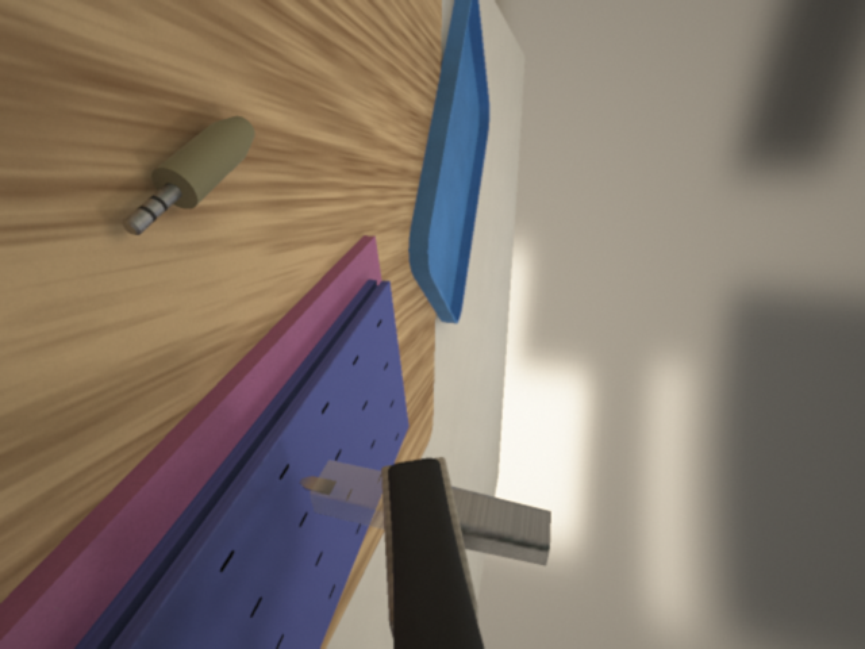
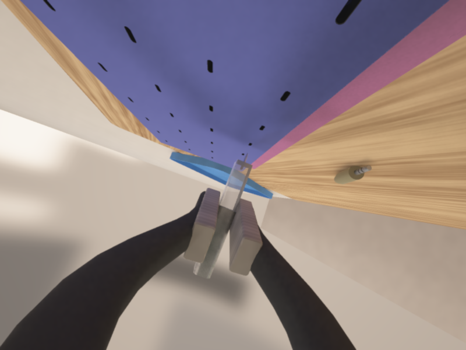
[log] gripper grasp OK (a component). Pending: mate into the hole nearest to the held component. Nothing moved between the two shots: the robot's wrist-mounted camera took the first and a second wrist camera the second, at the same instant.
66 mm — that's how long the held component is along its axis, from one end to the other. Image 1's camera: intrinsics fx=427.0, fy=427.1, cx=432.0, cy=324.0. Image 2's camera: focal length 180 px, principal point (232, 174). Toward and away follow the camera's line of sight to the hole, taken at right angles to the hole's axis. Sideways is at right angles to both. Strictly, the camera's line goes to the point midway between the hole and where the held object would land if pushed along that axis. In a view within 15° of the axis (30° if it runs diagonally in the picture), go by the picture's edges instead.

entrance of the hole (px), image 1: (284, 471)
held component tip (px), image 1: (300, 480)
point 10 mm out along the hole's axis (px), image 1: (316, 478)
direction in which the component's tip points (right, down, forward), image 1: [-0.97, -0.13, 0.22]
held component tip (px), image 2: (247, 153)
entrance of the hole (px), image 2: (250, 144)
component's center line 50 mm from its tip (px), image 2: (213, 241)
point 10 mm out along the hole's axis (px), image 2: (244, 160)
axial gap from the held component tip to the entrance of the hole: 6.0 mm
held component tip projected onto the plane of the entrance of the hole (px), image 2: (250, 143)
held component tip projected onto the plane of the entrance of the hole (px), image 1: (281, 476)
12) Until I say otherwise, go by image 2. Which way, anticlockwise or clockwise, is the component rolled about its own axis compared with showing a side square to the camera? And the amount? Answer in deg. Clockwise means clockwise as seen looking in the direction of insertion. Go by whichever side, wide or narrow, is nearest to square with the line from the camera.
Hard to tell from this view: somewhere between 20° clockwise and 39° anticlockwise. I'd look again from closer, or from another side.
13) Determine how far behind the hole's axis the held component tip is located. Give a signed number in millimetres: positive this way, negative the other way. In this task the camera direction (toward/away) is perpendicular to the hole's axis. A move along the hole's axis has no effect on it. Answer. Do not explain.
-1.6
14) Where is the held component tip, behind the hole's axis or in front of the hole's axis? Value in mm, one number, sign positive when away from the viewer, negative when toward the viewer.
-1.6
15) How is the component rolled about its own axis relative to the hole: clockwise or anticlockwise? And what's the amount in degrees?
Can't tell exactly from this view: probably between 11° clockwise and 20° anticlockwise. A closer look or another angle would help.
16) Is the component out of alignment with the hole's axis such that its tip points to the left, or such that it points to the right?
right
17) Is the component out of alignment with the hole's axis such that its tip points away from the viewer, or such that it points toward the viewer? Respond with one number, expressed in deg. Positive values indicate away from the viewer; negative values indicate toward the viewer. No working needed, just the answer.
0
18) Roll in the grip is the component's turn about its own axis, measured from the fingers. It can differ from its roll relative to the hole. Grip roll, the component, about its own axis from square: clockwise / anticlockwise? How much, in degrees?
Hard to tell from this view: somewhere between 25° clockwise and 6° anticlockwise. I'd look again from closer, or from another side.
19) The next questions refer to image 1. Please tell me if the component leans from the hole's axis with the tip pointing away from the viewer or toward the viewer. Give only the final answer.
toward
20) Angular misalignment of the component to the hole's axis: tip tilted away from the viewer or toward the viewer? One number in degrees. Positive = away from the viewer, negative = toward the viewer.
-2
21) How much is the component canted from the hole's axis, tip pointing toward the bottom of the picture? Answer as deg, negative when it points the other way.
-1
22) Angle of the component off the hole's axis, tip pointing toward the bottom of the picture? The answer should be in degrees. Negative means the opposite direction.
-1
